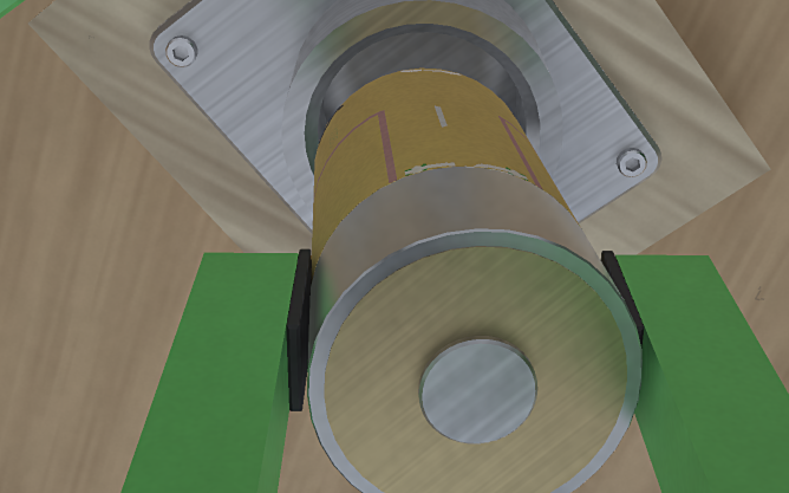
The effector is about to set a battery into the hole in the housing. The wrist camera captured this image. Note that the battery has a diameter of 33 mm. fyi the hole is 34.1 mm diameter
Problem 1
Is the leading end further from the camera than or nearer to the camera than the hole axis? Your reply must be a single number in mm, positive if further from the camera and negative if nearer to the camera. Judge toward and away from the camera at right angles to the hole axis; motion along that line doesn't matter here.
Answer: 1.7
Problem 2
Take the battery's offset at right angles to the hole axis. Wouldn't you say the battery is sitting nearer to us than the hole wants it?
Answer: No
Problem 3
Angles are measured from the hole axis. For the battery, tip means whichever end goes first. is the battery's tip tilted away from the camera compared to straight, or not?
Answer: yes
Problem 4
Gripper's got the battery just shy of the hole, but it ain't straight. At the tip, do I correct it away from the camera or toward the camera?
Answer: Toward
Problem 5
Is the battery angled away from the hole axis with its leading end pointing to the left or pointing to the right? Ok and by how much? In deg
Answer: 4 degrees left
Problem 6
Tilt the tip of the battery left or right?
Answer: Right
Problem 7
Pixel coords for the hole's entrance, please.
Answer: (422, 137)
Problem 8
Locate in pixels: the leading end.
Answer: (422, 171)
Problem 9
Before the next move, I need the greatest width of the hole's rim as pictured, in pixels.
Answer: 211
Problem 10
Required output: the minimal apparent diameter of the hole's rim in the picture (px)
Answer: 193
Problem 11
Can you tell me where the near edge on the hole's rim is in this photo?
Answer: (415, 36)
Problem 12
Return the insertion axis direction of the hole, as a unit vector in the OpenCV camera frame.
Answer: [-0.01, -0.39, 0.92]
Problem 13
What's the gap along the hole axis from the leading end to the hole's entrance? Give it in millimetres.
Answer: 9.7 mm
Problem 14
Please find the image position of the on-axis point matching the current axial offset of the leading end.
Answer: (424, 161)
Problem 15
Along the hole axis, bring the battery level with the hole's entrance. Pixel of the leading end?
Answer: (420, 146)
